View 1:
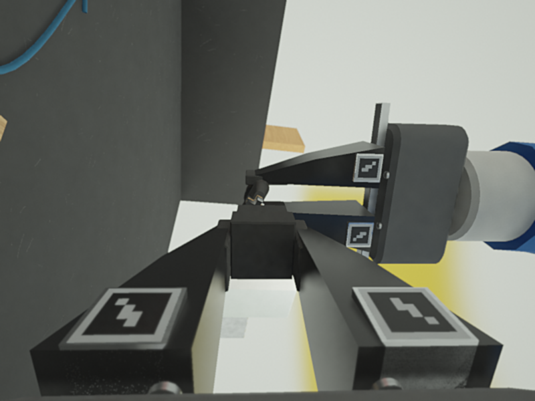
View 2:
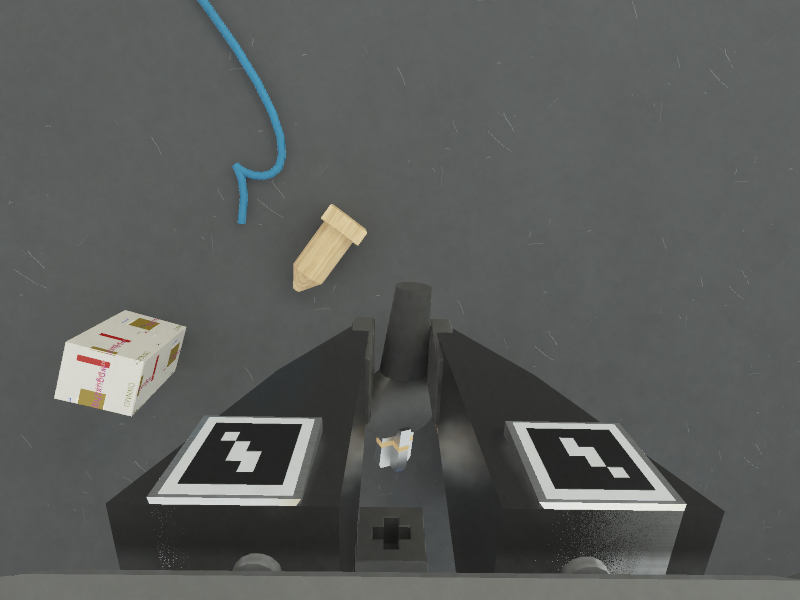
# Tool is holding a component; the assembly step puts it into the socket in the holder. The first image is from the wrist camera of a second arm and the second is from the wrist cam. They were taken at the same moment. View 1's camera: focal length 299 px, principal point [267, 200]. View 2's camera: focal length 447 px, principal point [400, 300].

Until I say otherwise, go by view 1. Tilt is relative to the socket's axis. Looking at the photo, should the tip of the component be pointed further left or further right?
It should be pointed further left.
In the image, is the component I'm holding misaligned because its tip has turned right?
Yes
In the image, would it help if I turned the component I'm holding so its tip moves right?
No
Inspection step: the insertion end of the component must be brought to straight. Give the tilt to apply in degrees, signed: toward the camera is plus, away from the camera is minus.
-5°
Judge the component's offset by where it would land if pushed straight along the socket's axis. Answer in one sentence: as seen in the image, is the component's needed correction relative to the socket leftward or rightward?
Its needed correction is rightward.
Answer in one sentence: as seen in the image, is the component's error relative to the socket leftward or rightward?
Its error is leftward.
